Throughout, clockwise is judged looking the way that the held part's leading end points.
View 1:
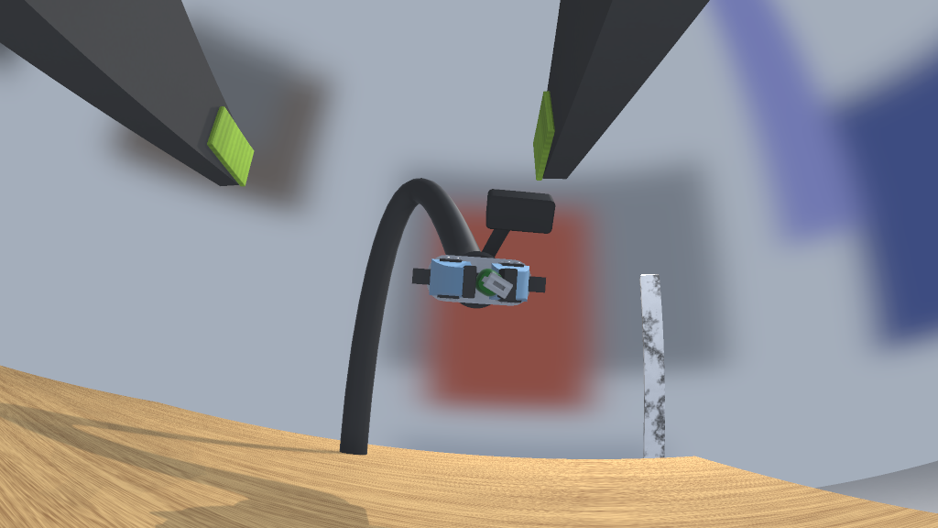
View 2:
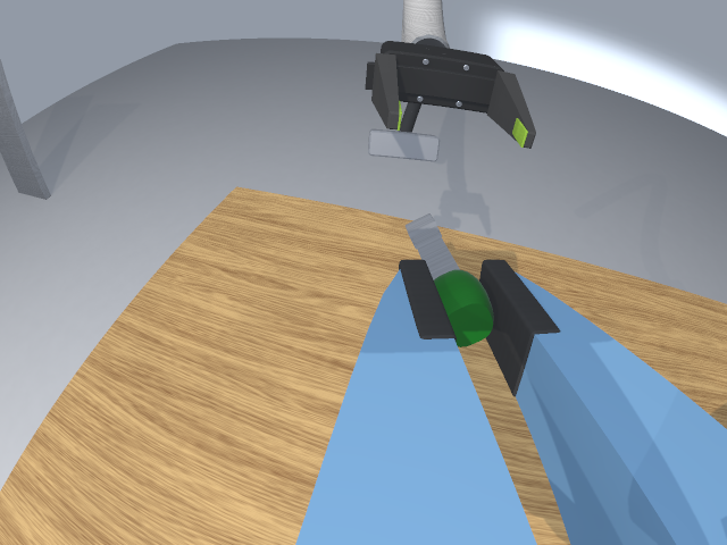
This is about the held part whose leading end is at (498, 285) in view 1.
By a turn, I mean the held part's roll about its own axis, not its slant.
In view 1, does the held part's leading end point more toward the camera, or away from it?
toward
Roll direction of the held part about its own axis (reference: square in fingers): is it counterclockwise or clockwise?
counterclockwise
